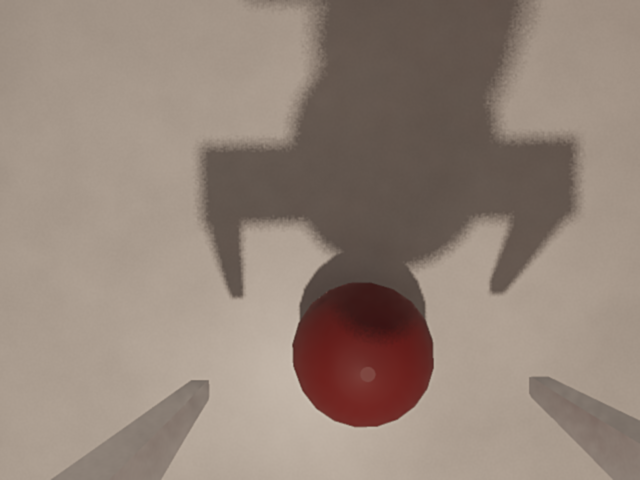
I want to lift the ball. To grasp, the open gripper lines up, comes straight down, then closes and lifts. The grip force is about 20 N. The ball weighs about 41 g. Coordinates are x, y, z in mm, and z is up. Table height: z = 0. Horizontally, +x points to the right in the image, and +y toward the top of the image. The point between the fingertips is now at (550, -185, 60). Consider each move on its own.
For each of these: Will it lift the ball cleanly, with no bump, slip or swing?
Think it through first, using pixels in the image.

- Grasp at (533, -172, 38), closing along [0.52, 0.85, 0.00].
Open fingertips: (243, 440) and (386, 207)
Their height above the table: 38 mm
Way in: clear.
The fingers overlap it by 5 mm from their tips.
They only catch its edge, so the first finger pushes it aside.
Answer: No.

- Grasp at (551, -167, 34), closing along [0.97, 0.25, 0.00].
Open fingertips: (236, 342) and (497, 276)
Their height above the table: 34 mm
Way in: clear.
The fingers overlap it by 13 mm from their tips.
They meet a corner or a slope.
That's too steep for friction to hold.
Answer: No.

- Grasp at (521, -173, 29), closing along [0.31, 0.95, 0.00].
Open fingertips: (242, 444) and (320, 198)
Their height above the table: 29 mm
Way in: clear.
Between the pads: nothing. They close 3 mm to the side of it.
Answer: No.

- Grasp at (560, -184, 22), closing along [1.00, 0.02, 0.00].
Open fingertips: (261, 349) and (512, 347)
Their height above the table: 22 mm
Way in: clear.
The fingers overlap it by 29 mm from their tips.
Width at the pads: 49 mm
Once gripped, the pads press on it head-on.
Weight: about 41 g
Center of mass: (362, 352), 1 mm horizontally from the middle of where it's gripped
The pads can hold that.
Answer: Yes.

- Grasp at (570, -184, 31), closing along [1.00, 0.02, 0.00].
Open fingertips: (286, 356) and (553, 353)
Their height above the table: 31 mm
Way in: clear.
The fingers overlap it by 20 mm from their tips.
Width at the pads: 48 mm
Once gripped, the pads press on it about 10° from head-on.
Weight: about 41 g
Center of mass: (362, 352), 1 mm horizontally from the middle of where it's gripped
The pads can hold that.
Answer: Yes.
